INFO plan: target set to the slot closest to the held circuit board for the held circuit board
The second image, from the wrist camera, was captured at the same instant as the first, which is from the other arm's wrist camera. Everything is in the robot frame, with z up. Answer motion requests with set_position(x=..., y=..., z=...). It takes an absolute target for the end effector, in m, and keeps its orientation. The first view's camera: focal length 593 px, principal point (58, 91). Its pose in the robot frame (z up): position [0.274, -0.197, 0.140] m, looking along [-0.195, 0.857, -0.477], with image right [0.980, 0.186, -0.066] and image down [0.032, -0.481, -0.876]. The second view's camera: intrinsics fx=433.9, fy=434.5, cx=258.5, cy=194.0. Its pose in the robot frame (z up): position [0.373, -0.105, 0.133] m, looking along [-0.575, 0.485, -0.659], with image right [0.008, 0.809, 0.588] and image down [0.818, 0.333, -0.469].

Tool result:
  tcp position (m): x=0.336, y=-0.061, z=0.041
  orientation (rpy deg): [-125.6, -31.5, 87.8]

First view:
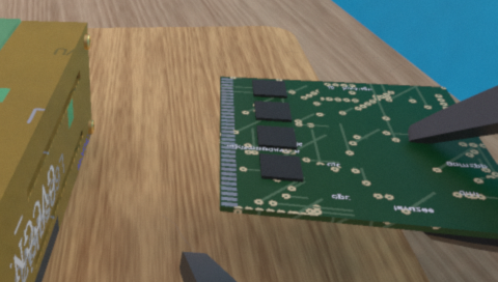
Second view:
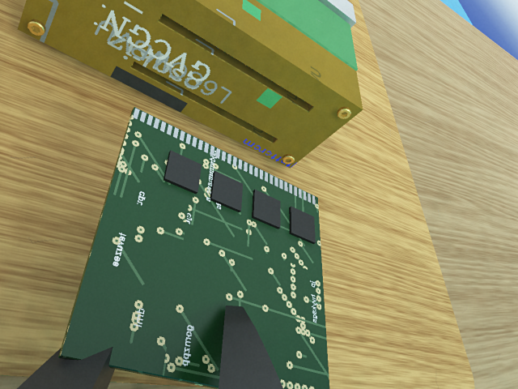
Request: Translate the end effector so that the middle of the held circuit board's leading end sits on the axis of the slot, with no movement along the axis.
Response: set_position(x=0.336, y=-0.059, z=0.039)
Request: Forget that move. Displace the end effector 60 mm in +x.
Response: set_position(x=0.396, y=-0.061, z=0.041)
